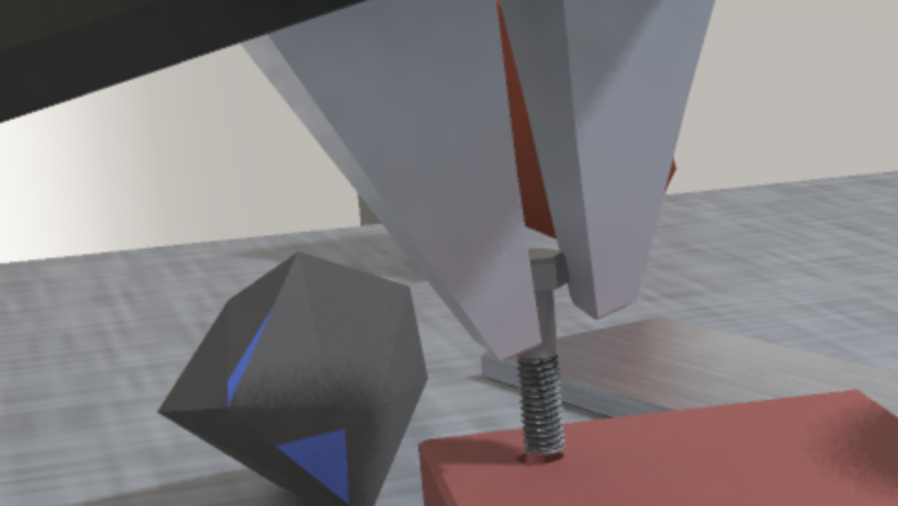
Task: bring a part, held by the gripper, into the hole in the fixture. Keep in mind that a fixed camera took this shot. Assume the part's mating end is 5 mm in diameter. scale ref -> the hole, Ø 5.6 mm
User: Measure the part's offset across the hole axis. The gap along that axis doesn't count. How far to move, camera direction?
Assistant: 1.2 mm away from the camera.
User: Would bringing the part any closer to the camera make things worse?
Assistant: Yes
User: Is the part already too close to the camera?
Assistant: Yes
